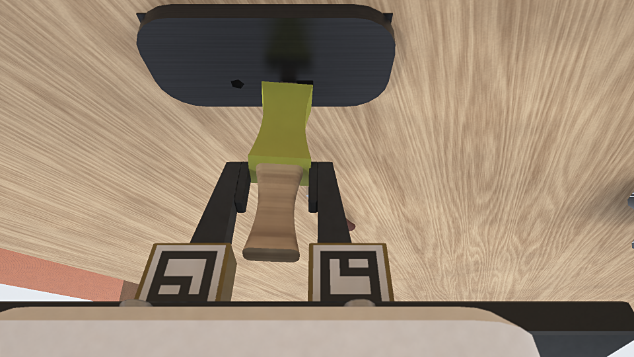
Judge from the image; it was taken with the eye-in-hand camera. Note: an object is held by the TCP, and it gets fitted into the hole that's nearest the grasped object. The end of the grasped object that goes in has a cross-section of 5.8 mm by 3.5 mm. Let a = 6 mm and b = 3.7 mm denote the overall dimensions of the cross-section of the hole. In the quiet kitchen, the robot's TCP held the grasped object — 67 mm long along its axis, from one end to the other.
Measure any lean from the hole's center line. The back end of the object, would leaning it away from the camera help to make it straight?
Yes
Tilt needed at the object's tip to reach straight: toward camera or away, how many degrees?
Toward, 16°
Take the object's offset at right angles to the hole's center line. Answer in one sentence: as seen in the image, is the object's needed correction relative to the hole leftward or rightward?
Its needed correction is rightward.
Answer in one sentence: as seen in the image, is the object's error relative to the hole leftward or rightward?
Its error is leftward.
